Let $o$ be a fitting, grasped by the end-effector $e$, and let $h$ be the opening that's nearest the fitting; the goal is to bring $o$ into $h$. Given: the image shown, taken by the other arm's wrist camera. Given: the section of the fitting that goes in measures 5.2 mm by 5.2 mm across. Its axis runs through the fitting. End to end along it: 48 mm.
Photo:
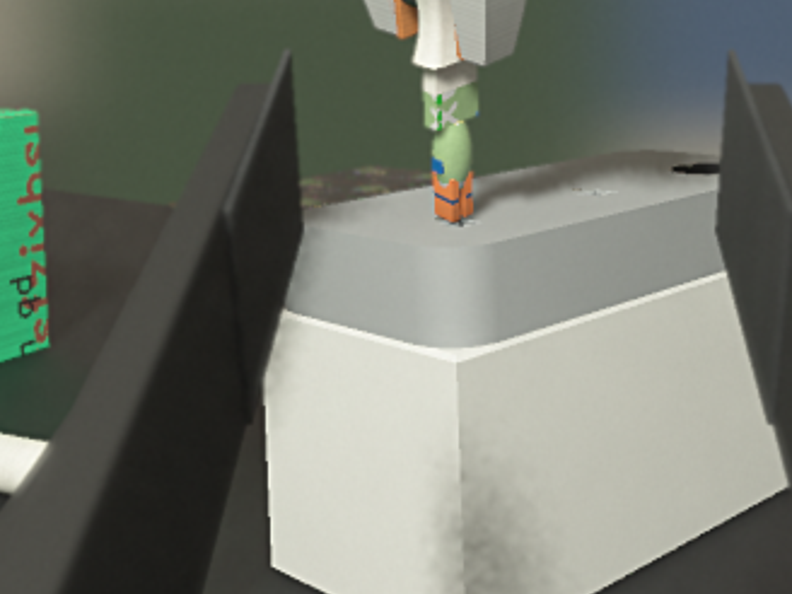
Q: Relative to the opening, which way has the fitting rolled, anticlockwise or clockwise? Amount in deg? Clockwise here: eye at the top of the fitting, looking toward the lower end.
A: Hard to tell from this view: probably between 33° clockwise and 8° anticlockwise. I'd look again from closer, or from another side.
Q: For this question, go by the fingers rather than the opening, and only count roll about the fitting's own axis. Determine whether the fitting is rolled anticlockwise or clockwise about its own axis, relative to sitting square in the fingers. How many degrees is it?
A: Unclear from this view: somewhere between 26° clockwise and 16° anticlockwise. A closer look or another angle would help.
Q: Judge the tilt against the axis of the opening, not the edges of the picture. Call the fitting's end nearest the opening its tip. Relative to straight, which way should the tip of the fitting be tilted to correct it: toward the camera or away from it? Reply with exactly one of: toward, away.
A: toward
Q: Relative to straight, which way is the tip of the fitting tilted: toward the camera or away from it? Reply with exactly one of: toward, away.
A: away
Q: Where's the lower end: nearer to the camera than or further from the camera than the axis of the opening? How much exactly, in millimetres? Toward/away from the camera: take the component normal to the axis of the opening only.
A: Hard to tell from this view: somewhere between 2.0 mm nearer and 8.0 mm further. I'd look again from closer, or from another side.
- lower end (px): [453, 214]
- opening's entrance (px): [461, 222]
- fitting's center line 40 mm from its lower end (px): [449, 17]
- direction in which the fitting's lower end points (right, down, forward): [0.00, 0.93, 0.35]
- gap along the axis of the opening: 1.2 mm
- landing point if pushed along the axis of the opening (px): [453, 220]
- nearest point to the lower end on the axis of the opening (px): [460, 216]
